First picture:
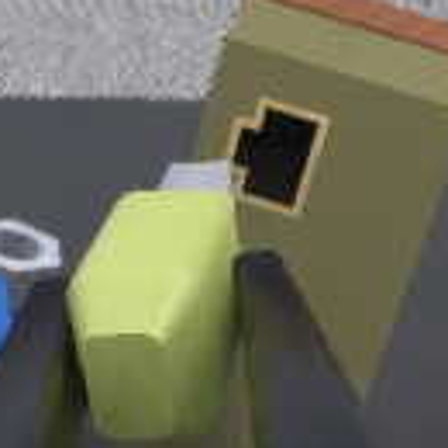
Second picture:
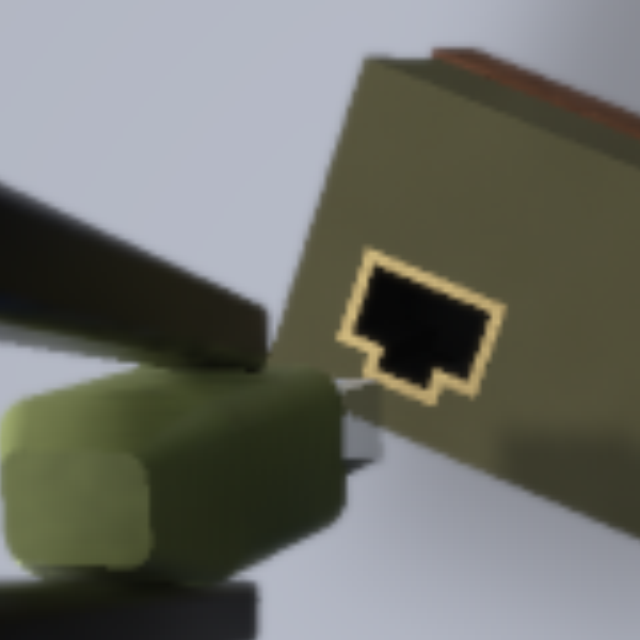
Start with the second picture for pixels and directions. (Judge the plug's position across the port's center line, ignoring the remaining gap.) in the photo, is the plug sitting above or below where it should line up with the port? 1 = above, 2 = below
2

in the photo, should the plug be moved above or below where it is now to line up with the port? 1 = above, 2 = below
1

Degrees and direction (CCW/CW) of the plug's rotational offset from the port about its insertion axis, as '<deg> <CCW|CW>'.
21.2 CCW

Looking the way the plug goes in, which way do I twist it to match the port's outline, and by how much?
Clockwise, 21.2°

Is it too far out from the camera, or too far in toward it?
Too far out from the camera, 3.5 mm.

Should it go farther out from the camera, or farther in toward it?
Farther in toward the camera, 3.5 mm.
